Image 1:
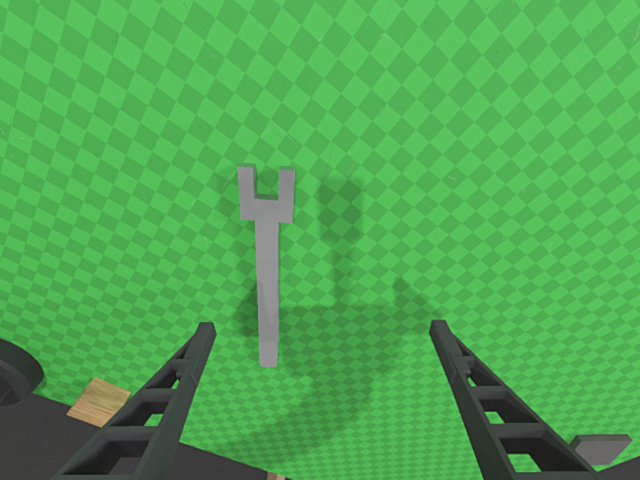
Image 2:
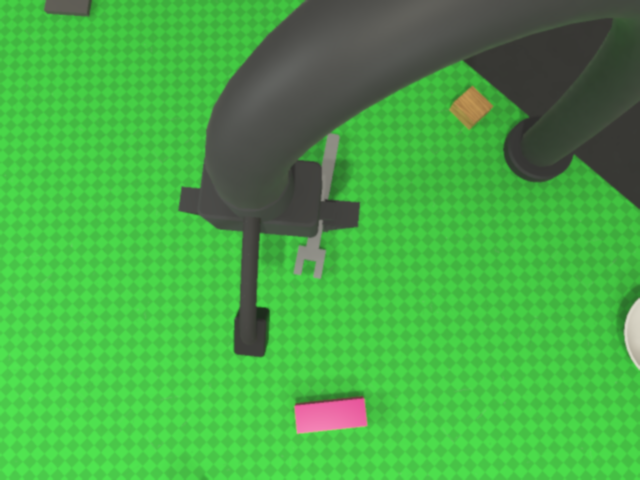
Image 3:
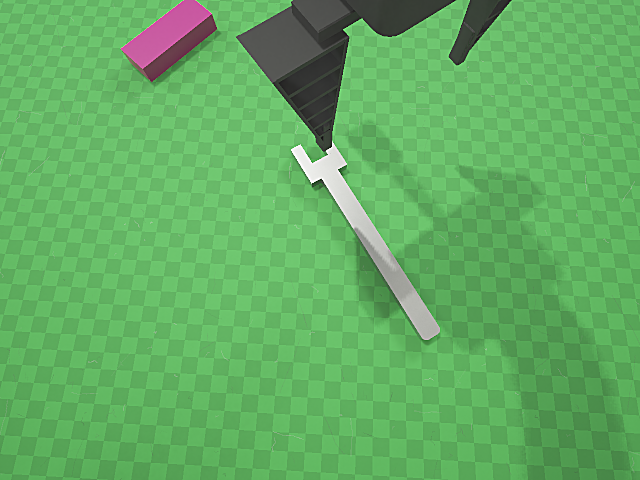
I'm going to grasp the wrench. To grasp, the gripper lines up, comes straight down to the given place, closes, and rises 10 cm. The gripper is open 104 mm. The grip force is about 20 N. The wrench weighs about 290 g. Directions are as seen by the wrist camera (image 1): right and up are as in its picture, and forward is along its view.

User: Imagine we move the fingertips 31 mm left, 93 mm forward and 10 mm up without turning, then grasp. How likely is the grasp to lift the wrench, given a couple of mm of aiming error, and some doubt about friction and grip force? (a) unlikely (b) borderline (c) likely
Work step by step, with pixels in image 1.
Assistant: Open fingertips: (217, 281) and (348, 280)
Their height above the table: 13 mm
Way in: clear.
Between the pads: nothing. They close 3 mm short of it.
Answer: a

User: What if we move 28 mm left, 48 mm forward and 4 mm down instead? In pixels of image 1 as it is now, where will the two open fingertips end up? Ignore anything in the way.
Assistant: (197, 313) and (358, 311)

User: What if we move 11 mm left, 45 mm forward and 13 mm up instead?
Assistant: (223, 287) and (386, 285)

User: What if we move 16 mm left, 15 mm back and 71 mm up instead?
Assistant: (168, 175) and (406, 172)

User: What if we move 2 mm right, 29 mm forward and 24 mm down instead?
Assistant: (235, 354) and (414, 352)

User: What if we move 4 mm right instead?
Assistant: (223, 328) and (437, 326)

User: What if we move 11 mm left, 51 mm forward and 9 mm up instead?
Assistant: (226, 291) and (384, 290)

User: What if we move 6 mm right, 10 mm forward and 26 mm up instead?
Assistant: (234, 273) and (434, 271)

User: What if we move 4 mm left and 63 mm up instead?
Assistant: (207, 199) and (421, 197)
